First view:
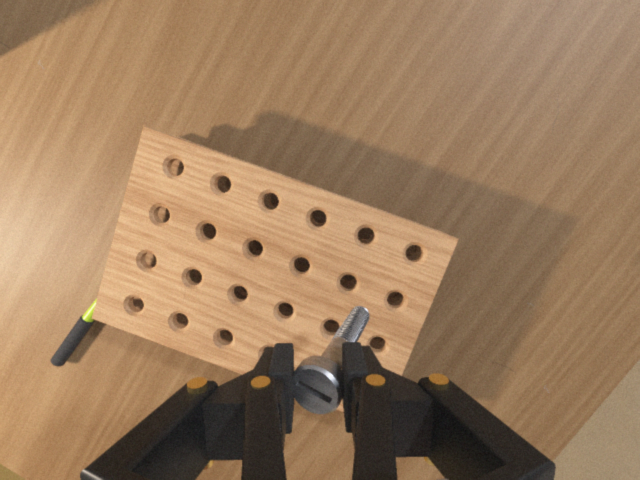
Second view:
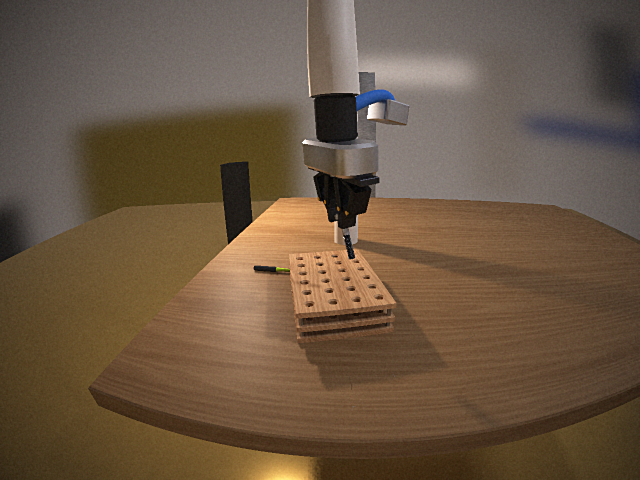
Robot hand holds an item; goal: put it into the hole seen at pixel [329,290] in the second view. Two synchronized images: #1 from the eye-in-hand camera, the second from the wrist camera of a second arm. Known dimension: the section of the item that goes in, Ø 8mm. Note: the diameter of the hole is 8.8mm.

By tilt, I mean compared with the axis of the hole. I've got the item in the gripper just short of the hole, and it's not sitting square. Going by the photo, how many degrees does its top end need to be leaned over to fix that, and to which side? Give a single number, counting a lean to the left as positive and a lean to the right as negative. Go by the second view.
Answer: -13.4°
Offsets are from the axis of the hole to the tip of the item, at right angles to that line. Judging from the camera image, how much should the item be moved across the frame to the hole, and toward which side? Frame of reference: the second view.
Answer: 25.0 mm toward the left
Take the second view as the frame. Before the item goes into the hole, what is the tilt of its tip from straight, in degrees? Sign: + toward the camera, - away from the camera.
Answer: +11.2°
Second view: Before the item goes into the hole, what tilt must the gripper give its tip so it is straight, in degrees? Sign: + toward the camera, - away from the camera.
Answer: -11.2°
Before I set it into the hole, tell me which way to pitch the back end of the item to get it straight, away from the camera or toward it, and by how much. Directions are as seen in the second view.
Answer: Toward the camera by 11.2°
